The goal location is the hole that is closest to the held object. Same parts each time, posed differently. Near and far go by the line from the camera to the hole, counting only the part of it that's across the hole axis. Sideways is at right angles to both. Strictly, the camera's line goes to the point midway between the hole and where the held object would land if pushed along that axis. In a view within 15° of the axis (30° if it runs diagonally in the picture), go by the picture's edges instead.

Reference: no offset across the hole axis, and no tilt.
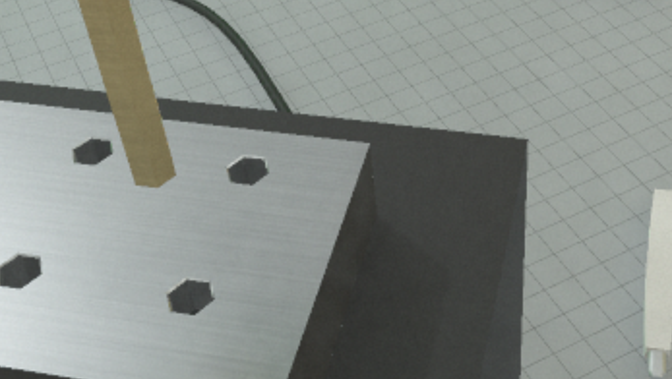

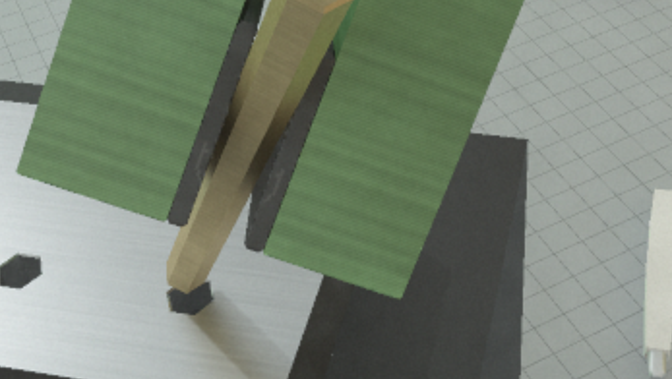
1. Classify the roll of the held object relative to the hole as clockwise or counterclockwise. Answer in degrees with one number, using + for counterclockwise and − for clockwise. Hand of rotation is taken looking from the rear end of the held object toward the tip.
-7
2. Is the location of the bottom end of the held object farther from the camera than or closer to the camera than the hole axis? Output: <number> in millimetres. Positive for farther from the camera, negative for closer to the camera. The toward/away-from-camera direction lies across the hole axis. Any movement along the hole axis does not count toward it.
1
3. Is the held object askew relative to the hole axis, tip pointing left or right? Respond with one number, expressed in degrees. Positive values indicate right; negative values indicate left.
-11

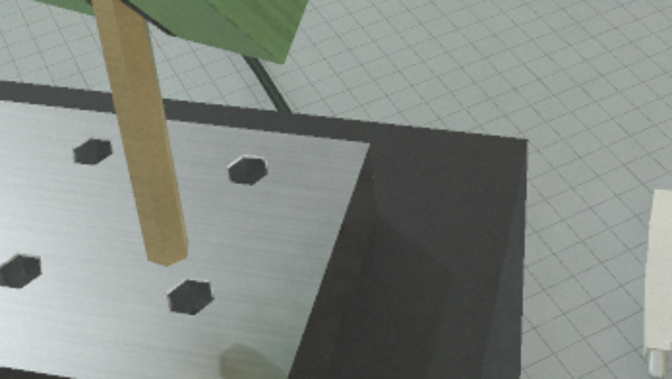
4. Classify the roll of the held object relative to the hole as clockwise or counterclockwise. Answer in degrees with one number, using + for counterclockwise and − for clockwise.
-12
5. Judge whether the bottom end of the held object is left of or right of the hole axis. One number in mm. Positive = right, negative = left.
-1
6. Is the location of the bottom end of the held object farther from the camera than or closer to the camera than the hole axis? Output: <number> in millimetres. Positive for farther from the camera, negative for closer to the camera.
-2
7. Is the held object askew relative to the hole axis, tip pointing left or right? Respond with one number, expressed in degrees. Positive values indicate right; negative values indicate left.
-4

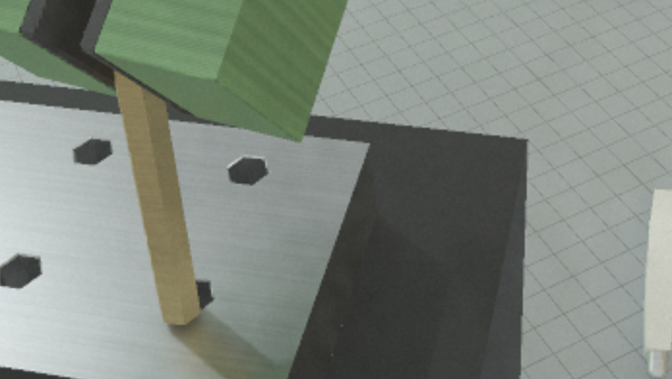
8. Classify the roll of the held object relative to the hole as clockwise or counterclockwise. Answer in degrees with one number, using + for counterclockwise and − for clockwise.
4
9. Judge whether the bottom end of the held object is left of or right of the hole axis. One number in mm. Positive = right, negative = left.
-2
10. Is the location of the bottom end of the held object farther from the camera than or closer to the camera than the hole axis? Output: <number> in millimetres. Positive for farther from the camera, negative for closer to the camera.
-3
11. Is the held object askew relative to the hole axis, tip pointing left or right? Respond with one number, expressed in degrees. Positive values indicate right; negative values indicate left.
-5

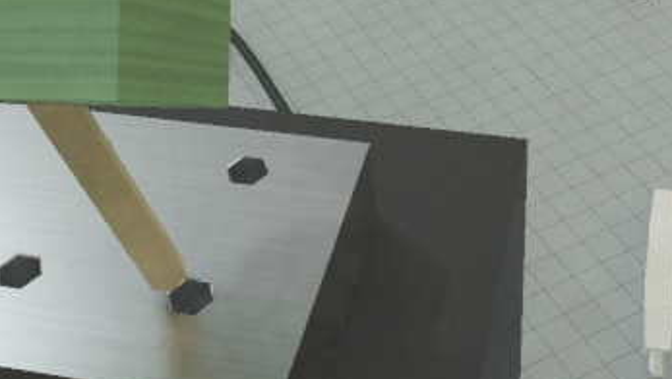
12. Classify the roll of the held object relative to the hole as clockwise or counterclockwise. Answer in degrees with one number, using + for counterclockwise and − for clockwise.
0
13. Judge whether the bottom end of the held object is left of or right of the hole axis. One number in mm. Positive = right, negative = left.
-2
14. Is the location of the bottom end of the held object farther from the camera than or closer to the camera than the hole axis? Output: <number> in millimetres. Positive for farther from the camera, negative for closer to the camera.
2
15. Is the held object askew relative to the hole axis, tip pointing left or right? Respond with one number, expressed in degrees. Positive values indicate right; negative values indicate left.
10

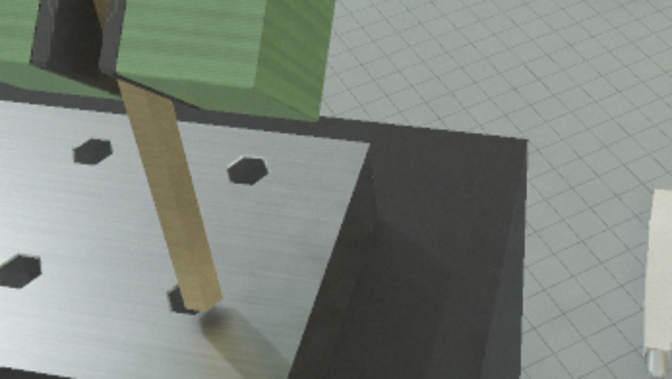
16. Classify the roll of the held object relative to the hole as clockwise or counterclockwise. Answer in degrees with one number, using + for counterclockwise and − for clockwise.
0
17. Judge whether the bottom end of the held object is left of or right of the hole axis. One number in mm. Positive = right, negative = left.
1
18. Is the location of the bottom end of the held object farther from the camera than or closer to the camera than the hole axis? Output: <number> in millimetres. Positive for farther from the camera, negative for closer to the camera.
-3
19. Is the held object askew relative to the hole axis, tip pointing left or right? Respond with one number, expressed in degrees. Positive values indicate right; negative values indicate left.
0

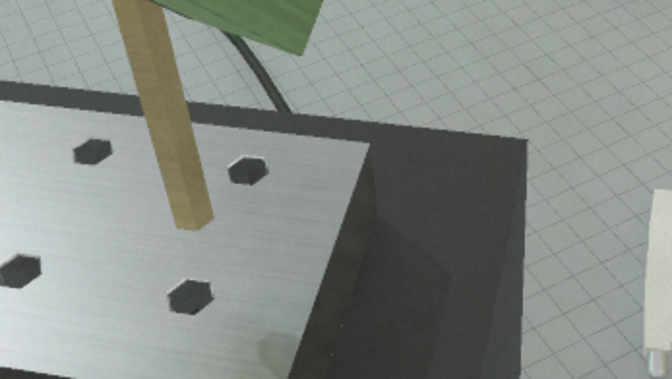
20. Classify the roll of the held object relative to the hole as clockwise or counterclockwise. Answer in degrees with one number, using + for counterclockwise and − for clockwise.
0
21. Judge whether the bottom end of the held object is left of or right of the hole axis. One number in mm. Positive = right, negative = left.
3
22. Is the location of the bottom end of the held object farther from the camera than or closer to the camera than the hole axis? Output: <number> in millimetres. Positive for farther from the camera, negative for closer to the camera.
1
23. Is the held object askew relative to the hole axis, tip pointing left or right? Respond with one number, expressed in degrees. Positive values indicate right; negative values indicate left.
0

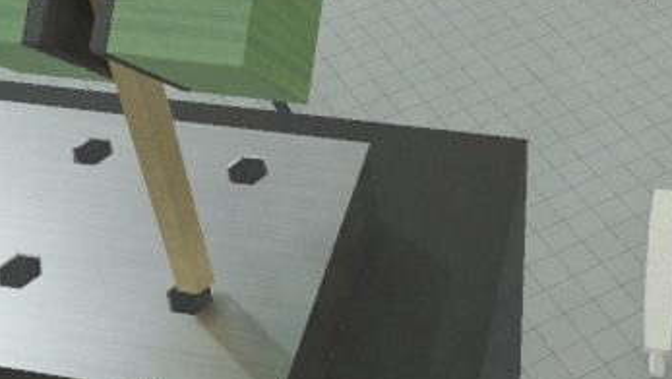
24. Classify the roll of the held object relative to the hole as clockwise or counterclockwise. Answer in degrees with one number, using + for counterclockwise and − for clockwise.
-2
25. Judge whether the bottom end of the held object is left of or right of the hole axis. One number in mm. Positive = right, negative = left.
1
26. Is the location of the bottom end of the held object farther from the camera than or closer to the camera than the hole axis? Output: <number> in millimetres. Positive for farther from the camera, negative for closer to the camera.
0
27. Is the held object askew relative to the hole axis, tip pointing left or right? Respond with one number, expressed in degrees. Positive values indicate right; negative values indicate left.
0
